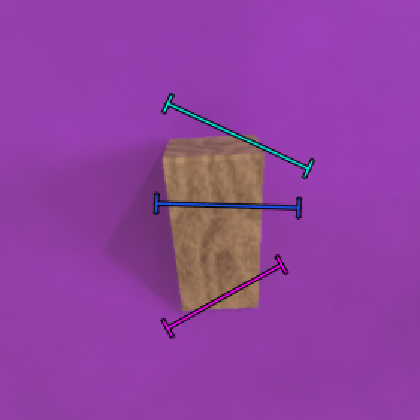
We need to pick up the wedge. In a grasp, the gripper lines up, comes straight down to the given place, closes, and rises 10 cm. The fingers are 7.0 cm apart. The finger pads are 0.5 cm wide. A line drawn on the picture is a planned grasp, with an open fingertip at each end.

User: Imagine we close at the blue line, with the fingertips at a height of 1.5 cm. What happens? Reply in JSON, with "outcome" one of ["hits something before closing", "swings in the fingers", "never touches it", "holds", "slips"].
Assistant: {"outcome": "holds"}
